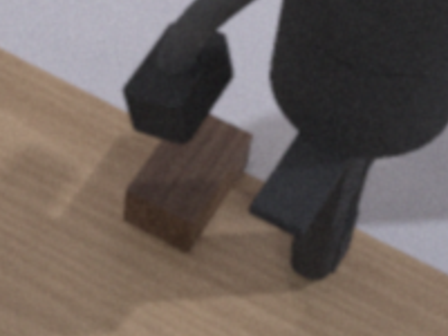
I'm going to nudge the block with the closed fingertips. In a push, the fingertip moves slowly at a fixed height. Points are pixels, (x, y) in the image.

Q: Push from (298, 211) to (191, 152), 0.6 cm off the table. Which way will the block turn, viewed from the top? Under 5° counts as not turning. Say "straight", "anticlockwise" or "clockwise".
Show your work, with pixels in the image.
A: In the image, it goes mostly left.
The center of mass is at (188, 177). Projected to the push's height, it's at (186, 185).
The push's line passes above the center of mass.
Pushing left, above the center of mass, turns it counterclockwise.
Answer: anticlockwise
